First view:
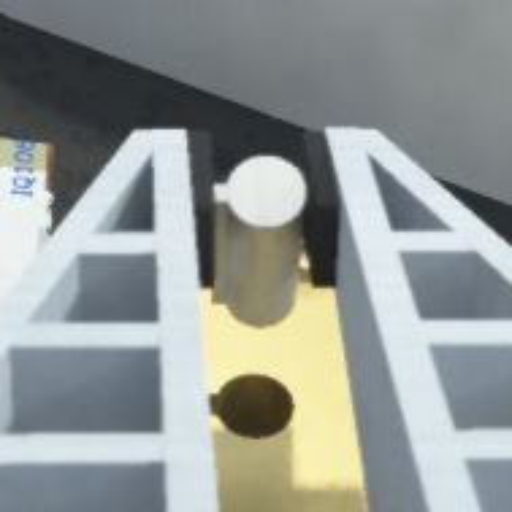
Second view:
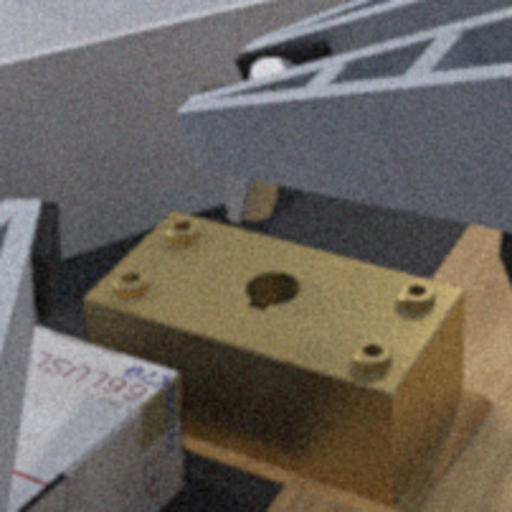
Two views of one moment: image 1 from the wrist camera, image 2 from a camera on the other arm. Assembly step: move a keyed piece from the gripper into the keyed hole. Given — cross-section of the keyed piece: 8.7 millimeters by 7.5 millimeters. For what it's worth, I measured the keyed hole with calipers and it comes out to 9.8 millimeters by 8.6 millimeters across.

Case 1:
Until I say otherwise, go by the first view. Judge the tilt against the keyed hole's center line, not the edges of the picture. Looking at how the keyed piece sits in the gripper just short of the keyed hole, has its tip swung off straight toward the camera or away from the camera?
Its tip has swung 16.4° away from the camera.
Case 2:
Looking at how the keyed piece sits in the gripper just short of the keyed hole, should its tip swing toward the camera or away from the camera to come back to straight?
Its tip should swing 16.4° toward the camera.
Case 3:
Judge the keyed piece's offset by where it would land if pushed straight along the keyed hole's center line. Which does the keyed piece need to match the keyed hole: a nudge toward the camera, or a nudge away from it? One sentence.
It needs a nudge toward the camera.
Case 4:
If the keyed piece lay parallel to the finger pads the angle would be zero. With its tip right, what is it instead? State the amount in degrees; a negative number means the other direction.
2.1
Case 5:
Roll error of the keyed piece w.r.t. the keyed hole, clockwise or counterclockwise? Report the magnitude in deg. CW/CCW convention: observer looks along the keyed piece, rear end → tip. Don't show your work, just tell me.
Counterclockwise, 1.0°
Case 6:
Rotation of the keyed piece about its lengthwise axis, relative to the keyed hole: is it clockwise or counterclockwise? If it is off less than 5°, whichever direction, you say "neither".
neither
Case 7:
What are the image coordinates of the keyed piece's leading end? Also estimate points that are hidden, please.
(260, 295)
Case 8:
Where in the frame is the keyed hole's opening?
(254, 405)
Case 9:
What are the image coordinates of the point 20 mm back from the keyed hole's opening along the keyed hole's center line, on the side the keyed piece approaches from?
(263, 287)
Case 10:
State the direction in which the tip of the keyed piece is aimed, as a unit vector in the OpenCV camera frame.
[0.01, 0.46, 0.89]
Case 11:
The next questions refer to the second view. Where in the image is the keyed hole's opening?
(273, 288)
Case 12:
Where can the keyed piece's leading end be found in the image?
(248, 203)
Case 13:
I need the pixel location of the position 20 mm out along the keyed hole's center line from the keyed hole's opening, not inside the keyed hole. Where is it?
(265, 178)
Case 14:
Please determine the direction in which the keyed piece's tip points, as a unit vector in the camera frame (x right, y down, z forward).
[-0.16, 0.72, 0.68]
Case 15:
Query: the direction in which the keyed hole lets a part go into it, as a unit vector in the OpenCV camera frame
[0.07, 0.83, 0.55]
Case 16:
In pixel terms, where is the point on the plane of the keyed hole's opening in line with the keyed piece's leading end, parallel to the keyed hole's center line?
(254, 283)
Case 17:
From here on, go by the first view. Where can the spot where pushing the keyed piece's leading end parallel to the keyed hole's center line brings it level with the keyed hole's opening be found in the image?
(253, 381)
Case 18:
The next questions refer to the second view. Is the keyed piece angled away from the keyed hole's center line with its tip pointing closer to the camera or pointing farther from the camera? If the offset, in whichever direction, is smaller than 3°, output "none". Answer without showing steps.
Farther
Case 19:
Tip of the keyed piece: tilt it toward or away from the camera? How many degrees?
Toward, 10.3°
